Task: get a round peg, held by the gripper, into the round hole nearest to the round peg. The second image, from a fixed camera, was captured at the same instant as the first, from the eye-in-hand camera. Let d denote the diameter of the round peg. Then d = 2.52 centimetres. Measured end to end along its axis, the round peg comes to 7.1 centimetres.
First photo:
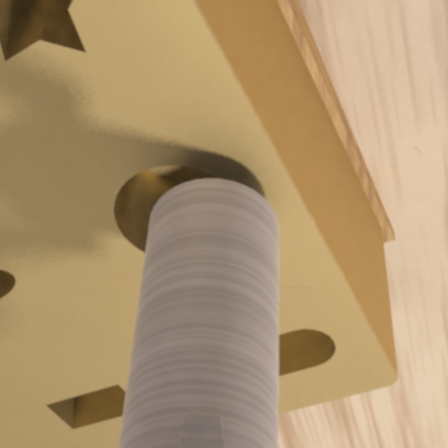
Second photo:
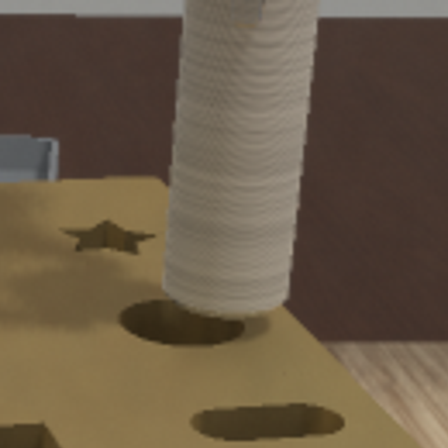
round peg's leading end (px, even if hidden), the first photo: [214, 223]
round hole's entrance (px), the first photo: [177, 216]
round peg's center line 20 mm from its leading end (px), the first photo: [209, 298]
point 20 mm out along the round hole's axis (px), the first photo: [170, 289]
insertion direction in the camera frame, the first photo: [0.02, -0.80, 0.59]
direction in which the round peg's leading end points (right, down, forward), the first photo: [0.02, -0.80, 0.60]
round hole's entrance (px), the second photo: [181, 322]
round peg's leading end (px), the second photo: [223, 298]
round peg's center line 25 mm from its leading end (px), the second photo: [235, 176]
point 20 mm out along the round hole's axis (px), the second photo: [190, 226]
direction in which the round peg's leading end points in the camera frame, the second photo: [-0.05, 0.84, 0.54]
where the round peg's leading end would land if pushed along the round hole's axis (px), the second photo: [221, 322]
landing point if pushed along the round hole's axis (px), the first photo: [215, 206]
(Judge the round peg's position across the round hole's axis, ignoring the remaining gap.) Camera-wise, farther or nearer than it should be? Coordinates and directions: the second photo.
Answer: Farther
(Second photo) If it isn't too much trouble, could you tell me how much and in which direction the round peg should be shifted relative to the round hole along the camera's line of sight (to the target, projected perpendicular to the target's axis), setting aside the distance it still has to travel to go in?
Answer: 2.2 mm toward the camera
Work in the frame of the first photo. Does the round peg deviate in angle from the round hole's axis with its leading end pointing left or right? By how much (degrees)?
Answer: 0°
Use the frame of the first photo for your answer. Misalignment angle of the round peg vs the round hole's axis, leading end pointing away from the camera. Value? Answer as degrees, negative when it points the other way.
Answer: 0
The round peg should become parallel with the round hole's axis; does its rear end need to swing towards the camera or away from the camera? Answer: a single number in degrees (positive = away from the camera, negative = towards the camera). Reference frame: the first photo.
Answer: 0
